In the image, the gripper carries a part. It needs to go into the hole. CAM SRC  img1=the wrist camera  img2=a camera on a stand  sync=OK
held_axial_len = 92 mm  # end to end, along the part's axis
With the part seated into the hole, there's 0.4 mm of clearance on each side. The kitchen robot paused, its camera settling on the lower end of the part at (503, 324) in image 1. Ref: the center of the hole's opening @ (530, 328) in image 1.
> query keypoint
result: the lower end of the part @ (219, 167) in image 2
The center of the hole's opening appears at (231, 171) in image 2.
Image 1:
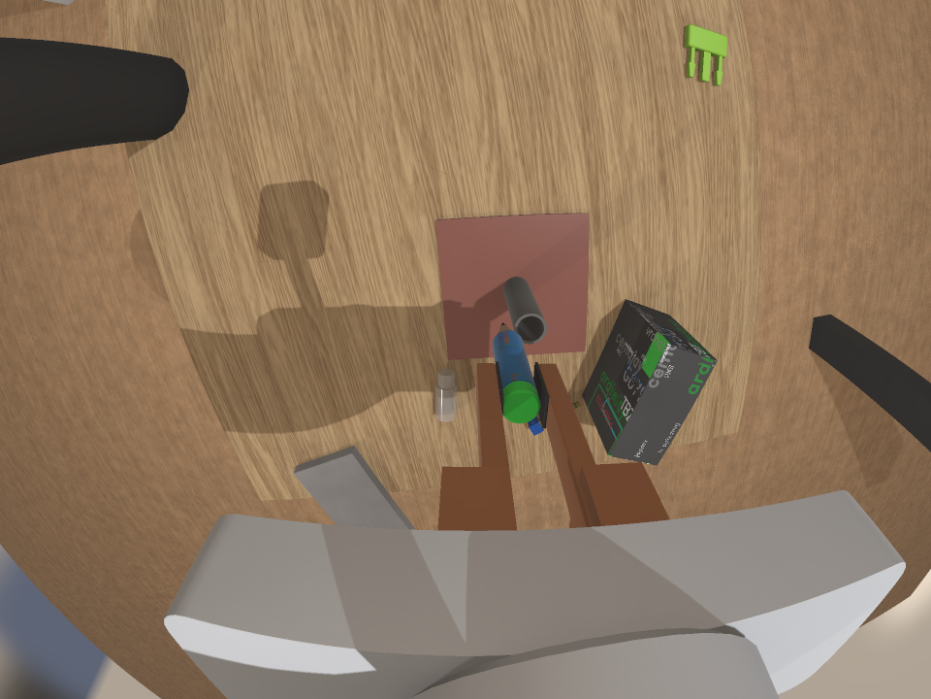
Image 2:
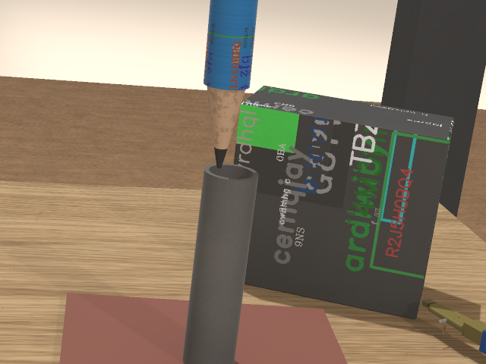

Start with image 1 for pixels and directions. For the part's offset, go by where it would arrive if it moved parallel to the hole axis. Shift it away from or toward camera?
Away
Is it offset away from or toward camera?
Toward
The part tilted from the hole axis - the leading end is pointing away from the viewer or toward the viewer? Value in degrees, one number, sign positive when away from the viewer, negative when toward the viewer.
2
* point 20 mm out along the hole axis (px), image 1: (535, 343)
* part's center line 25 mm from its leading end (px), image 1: (506, 341)
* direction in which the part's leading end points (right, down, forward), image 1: [0.01, -0.41, 0.91]
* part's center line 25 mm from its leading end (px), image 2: (225, 96)
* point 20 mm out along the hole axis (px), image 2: (237, 118)
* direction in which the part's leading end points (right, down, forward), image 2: [-0.09, 0.95, 0.31]
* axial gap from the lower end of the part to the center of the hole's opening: 6.2 mm
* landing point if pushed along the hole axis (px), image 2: (217, 184)
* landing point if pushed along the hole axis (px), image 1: (502, 320)
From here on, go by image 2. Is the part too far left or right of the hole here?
left
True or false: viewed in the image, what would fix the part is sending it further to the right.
True
